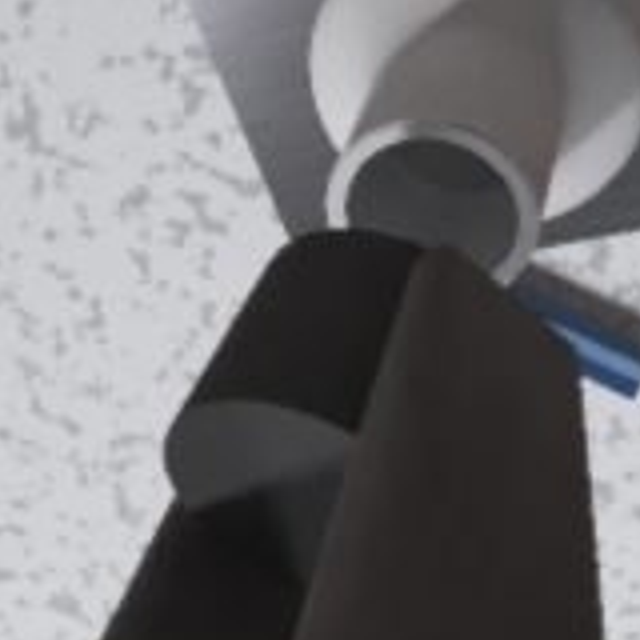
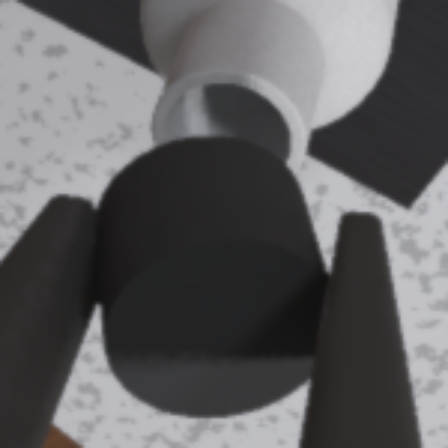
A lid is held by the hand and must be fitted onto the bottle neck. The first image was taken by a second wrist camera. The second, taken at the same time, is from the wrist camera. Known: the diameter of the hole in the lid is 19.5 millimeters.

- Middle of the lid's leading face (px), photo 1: (396, 335)
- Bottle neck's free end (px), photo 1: (431, 216)
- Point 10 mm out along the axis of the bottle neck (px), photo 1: (409, 282)
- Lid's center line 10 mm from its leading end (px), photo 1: (344, 435)
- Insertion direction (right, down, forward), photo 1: [0.10, -0.67, 0.74]
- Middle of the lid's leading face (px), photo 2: (200, 224)
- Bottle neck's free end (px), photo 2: (227, 138)
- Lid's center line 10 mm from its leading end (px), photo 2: (212, 286)
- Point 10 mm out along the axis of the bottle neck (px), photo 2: (210, 190)
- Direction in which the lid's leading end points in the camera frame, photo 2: [-0.22, -0.68, 0.70]
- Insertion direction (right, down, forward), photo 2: [0.09, -0.69, 0.72]
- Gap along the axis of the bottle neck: 17 mm
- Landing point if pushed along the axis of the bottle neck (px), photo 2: (228, 134)
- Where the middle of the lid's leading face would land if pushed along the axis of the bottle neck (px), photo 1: (434, 221)

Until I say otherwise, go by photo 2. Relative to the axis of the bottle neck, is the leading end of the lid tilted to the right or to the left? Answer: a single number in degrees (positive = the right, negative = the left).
-17

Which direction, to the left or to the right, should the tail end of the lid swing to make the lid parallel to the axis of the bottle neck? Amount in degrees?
Left, 17 degrees

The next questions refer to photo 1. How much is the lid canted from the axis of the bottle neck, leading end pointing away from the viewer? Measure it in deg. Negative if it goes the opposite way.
-16

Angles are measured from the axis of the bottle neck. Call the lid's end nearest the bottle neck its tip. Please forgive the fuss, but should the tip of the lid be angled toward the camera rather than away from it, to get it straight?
No
